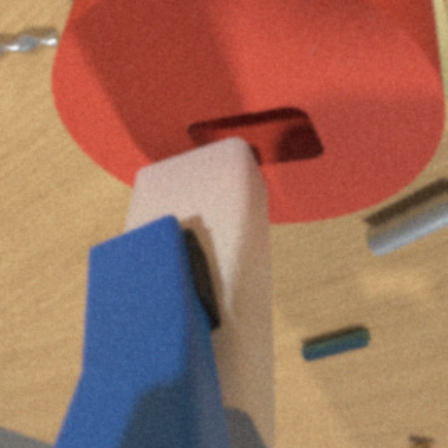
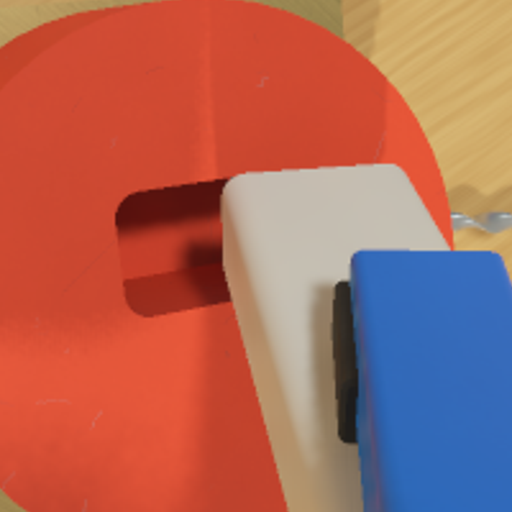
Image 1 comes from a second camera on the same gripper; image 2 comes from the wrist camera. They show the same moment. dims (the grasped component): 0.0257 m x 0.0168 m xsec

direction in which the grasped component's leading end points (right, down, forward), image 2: [-0.16, -0.56, 0.81]
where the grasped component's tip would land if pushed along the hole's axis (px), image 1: (206, 154)
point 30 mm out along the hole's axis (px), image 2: (301, 282)
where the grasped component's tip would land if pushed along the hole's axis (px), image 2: (289, 215)
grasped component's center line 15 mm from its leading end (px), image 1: (198, 225)
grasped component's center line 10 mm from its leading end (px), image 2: (329, 260)

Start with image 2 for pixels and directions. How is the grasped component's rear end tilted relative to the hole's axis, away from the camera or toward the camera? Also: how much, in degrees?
toward, 4 deg

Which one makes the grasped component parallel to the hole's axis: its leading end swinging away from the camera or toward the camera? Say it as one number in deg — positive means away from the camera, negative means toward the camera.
-4

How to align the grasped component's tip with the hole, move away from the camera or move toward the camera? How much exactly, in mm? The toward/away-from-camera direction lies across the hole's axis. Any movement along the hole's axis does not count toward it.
toward, 10 mm

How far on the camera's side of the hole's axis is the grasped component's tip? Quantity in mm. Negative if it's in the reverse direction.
-10
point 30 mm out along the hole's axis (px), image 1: (240, 267)
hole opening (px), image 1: (256, 140)

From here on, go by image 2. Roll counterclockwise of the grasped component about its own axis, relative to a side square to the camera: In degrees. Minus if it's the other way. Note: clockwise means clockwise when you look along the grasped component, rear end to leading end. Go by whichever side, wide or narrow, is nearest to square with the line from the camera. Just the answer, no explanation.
-22

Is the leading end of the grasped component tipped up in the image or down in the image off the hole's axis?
up
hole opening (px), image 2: (210, 243)
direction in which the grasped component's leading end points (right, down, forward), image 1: [0.18, -0.63, 0.76]

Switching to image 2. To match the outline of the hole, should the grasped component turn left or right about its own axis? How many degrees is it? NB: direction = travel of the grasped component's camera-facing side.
0 deg
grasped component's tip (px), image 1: (201, 184)
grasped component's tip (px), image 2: (314, 223)
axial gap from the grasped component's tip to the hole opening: 8 mm

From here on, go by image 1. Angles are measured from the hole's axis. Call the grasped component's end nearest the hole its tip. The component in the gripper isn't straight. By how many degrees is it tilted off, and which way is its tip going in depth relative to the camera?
24°, tip away from the camera

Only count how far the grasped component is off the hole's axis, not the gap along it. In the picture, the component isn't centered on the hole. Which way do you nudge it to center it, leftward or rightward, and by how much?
Rightward, 10 mm

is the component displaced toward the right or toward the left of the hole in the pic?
toward the left
